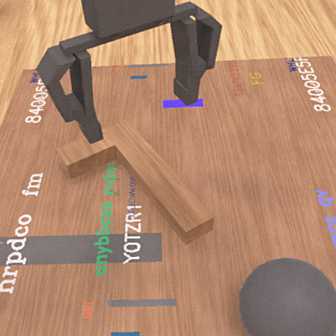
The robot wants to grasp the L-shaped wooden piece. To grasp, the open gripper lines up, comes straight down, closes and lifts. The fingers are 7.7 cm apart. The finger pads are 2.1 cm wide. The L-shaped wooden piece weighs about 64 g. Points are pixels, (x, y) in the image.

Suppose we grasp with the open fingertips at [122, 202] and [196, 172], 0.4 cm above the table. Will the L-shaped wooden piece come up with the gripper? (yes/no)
yes
